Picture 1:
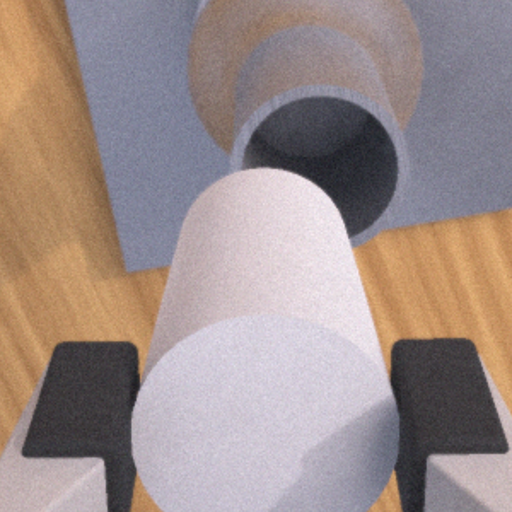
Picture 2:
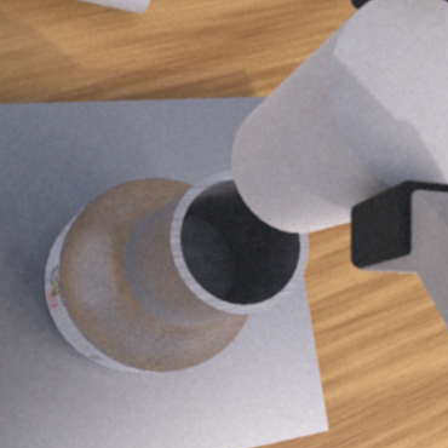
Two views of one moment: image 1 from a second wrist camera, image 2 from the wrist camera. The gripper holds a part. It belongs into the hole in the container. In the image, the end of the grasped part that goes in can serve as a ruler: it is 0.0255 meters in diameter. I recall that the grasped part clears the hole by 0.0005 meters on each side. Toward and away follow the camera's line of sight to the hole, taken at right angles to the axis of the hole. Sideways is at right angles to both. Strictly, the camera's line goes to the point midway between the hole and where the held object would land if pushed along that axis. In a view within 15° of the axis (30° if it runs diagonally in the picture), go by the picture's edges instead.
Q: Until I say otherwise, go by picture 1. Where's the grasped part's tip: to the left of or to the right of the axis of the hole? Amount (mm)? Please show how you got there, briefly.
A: Tip at x=263, y=247, hole at x=319, y=171
Gap along the axis ≈ 30.6 mm
Pushed straight in, it lands at x=263, y=173
Its miss has a component of 56.4 px to the left
Scale that way ≈ 5.91 px/mm
Offset = 56.4 / 5.91 = 9.5 mm
Final answer: Left, 9.5 mm
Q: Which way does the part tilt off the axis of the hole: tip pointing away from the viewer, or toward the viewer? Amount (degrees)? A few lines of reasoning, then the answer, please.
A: If it were straight, the part would be seen about 24° from end-on
It's seen about 24° from end-on
Its tail end leans 24 - 24 = 0°
Final answer: 0°
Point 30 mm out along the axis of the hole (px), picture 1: x=330, y=243
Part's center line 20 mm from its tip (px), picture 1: x=264, y=314
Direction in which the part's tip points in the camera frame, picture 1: [-0.01, -0.25, 0.97]
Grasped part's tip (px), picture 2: x=295, y=166
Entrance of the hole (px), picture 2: x=242, y=242
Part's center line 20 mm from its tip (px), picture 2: x=341, y=140
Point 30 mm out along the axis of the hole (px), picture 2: x=295, y=220
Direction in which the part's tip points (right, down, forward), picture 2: [-0.46, 0.00, 0.89]
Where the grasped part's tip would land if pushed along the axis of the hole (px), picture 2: x=240, y=197
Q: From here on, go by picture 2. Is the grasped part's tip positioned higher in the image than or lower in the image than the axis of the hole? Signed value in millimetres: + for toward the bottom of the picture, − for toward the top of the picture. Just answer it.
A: -8.5
